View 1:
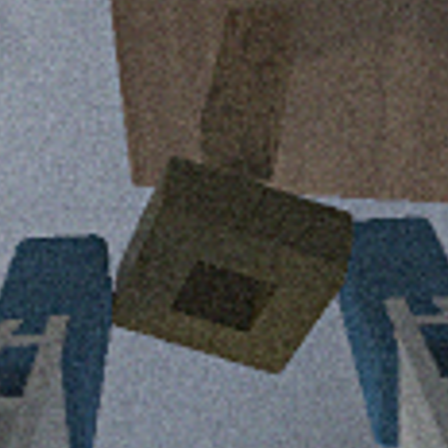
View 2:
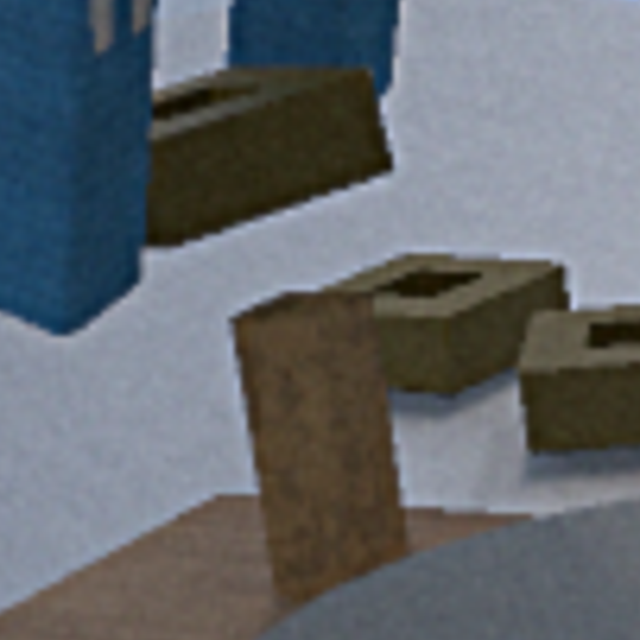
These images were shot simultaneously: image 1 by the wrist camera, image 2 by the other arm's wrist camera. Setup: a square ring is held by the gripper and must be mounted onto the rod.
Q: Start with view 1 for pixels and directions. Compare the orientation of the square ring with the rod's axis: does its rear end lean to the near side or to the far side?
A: Far side
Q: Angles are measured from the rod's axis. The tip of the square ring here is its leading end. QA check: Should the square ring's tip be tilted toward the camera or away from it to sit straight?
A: The tip should be tilted 5° away from the camera.
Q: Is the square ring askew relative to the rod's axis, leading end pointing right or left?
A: Left
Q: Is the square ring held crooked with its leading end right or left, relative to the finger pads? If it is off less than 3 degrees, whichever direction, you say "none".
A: Right
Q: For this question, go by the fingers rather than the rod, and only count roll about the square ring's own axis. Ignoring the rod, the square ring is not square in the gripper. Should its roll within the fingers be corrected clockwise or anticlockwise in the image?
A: Anticlockwise
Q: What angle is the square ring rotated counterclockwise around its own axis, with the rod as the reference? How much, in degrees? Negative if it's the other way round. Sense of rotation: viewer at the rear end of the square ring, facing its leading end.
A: -23
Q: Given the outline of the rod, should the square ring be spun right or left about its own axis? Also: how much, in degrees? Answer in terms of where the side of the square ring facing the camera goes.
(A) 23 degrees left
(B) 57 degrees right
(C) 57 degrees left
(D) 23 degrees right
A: A
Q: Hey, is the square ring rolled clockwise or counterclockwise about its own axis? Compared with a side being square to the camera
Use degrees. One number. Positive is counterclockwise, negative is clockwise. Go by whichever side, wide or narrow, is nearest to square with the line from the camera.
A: -15
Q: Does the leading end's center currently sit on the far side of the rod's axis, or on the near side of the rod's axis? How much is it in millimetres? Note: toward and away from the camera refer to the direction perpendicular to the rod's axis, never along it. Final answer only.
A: Far side, 5.6 mm
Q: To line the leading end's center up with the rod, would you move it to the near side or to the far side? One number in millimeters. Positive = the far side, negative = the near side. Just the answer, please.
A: -5.6
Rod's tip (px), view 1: (236,152)
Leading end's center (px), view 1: (230,241)
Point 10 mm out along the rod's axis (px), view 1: (222,221)
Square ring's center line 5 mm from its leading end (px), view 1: (225,281)
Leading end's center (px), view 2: (214,205)
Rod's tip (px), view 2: (301,305)
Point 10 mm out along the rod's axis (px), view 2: (278,156)
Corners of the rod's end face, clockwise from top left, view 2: (229,317), (288,289), (372,292), (315,321)
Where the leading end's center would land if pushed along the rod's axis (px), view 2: (230,303)
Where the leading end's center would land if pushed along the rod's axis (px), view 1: (239,196)
